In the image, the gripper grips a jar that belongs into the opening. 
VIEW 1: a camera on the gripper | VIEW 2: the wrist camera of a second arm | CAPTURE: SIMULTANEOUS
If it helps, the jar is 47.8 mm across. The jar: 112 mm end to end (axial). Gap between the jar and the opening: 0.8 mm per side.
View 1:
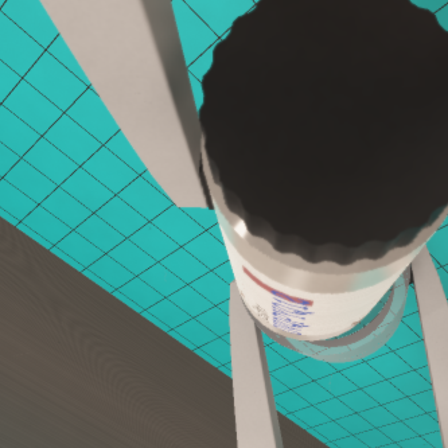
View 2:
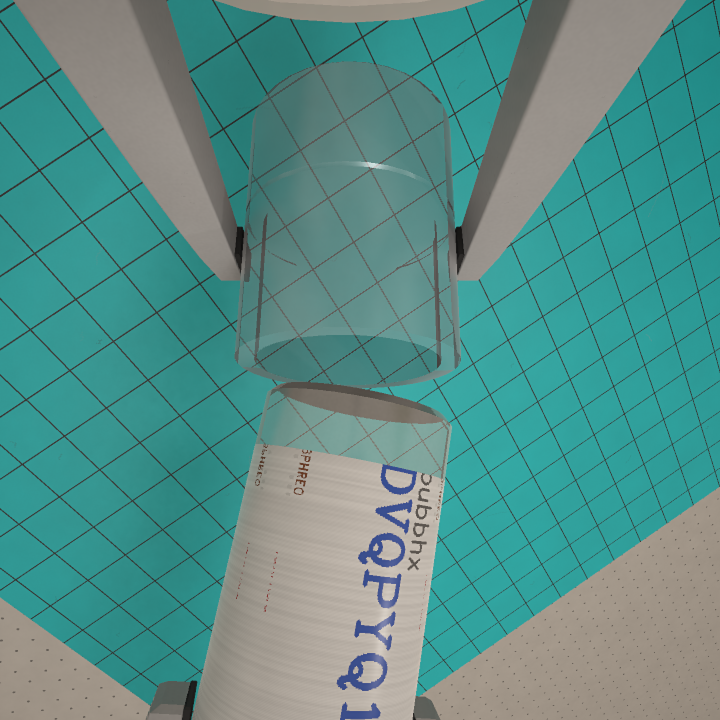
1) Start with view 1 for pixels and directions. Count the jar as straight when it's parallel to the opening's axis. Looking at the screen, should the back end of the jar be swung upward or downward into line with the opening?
downward

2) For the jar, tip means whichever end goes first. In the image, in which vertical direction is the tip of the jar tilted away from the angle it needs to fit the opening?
Down

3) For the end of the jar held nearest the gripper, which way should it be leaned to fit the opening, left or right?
left

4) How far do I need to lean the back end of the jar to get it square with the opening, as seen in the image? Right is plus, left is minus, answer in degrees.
-9°

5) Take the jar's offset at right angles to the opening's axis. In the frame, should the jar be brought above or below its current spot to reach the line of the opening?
Above

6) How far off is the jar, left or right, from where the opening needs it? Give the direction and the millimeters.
3 mm left

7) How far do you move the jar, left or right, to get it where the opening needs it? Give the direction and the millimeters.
3 mm right

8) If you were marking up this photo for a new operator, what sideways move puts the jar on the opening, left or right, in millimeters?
Right, 3 mm
